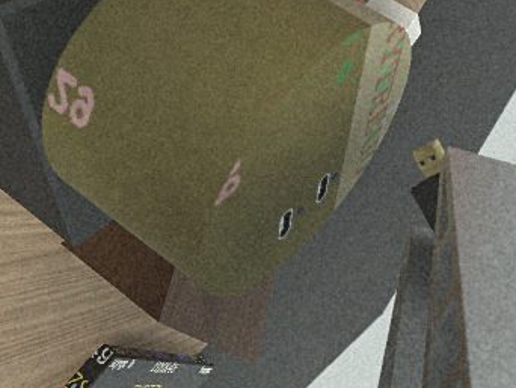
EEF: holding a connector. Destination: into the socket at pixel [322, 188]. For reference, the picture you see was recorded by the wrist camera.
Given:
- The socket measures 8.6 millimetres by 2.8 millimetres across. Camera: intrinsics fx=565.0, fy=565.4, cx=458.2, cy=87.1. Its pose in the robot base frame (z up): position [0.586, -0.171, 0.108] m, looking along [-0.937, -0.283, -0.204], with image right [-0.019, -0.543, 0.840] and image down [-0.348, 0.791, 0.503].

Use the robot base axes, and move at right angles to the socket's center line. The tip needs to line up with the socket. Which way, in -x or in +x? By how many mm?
+x, 2.4 mm
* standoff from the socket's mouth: 12.7 mm

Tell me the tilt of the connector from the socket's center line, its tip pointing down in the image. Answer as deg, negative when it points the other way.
-27
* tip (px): (423, 145)
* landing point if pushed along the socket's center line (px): (378, 116)

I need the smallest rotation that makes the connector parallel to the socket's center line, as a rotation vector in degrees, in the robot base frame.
[26, 17, 0]

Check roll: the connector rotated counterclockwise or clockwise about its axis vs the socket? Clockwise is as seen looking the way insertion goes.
clockwise

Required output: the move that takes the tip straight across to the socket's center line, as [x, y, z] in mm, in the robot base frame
[2.4, 20.0, 0.0]

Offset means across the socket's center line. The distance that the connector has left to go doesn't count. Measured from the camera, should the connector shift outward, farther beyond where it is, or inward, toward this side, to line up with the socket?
Inward
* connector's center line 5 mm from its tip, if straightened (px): (442, 157)

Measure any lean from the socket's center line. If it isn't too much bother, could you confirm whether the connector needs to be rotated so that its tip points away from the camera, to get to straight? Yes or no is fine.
Yes

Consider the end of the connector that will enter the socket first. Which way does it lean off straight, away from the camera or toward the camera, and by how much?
Toward the camera, 15°

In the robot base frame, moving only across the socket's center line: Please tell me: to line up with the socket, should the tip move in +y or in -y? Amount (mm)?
+y, 20.0 mm

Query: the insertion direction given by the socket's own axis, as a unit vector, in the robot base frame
[0.00, 0.00, -1.00]
